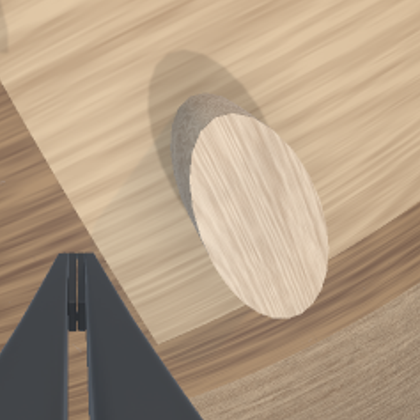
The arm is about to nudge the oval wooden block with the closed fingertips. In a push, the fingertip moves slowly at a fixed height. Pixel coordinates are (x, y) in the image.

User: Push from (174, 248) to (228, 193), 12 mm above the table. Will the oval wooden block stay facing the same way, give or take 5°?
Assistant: No.
